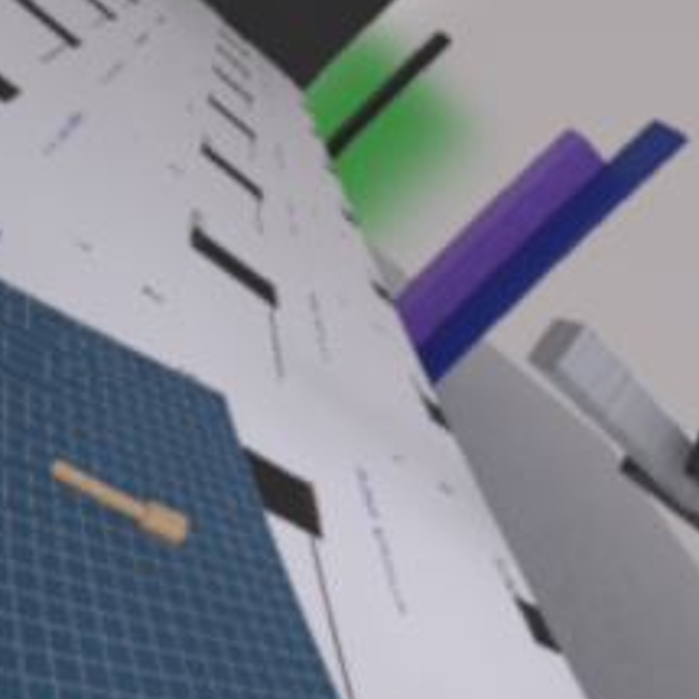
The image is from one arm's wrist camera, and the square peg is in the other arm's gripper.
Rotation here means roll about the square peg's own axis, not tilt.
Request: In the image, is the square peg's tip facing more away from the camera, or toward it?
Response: toward
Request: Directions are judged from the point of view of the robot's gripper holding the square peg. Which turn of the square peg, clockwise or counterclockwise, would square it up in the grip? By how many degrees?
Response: 13° clockwise
